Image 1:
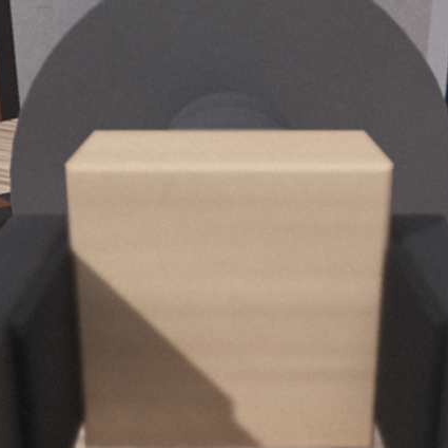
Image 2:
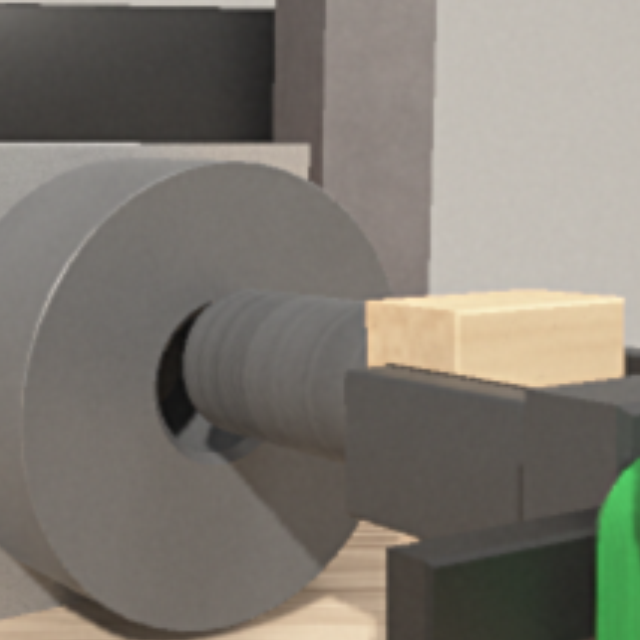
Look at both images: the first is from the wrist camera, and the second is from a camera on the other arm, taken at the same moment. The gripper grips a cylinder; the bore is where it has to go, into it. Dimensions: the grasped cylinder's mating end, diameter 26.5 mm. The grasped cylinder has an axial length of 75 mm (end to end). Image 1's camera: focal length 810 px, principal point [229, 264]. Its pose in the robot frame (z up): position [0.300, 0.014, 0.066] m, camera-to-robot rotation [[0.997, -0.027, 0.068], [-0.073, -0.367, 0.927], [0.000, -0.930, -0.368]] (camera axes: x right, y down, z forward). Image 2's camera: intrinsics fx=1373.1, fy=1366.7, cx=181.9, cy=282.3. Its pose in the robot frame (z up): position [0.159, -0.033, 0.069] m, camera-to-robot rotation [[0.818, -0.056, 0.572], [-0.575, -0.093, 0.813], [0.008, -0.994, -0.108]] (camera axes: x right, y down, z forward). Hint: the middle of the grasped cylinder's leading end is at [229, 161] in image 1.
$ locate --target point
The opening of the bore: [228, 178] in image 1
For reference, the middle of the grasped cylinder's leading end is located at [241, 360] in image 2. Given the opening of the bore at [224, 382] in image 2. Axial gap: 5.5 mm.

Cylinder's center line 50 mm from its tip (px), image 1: [229, 242]
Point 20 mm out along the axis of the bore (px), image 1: [236, 209]
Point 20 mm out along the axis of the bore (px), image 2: [292, 399]
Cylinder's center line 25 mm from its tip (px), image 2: [323, 376]
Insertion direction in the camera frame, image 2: [-0.57, -0.09, 0.81]
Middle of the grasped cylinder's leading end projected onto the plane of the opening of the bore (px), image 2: [223, 356]
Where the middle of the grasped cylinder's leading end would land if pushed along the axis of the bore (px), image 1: [227, 154]

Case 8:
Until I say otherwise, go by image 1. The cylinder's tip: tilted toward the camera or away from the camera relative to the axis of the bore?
Away

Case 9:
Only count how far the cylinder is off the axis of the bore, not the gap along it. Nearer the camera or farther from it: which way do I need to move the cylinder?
Farther from it.

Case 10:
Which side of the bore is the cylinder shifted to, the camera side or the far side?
The camera side, 4.9 mm.

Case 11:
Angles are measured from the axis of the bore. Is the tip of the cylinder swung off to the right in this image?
Yes.

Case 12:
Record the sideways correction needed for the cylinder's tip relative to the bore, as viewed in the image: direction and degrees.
Left, 3°

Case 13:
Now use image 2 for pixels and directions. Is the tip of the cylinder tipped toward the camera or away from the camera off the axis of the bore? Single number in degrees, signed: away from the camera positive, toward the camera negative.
5

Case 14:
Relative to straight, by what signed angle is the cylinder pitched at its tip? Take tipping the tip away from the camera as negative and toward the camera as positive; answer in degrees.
-5°
